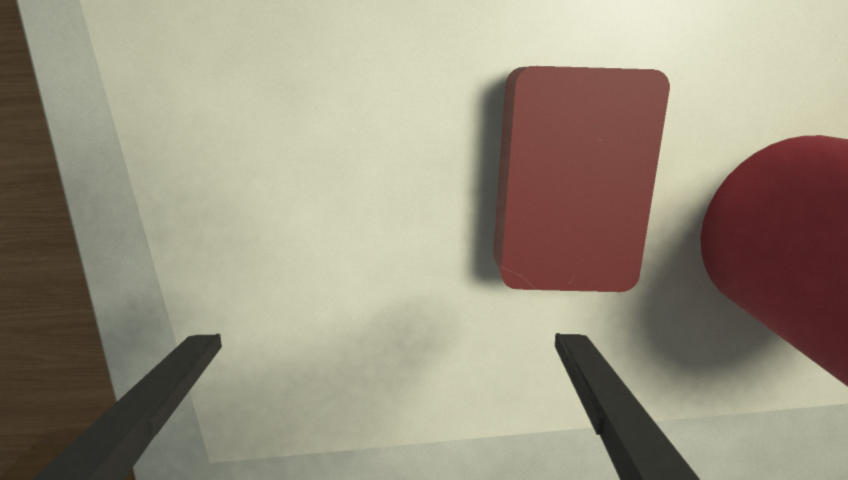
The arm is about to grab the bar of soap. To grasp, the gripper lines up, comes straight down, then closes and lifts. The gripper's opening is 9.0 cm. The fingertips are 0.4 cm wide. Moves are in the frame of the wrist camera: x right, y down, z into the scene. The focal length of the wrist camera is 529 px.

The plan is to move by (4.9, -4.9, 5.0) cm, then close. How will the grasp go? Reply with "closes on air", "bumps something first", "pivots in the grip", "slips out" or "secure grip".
secure grip

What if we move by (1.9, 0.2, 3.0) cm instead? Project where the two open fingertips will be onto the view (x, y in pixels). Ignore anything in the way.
(316, 329) and (591, 328)

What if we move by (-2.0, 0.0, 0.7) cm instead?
(160, 335) and (478, 334)

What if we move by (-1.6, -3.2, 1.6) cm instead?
(188, 222) and (487, 221)
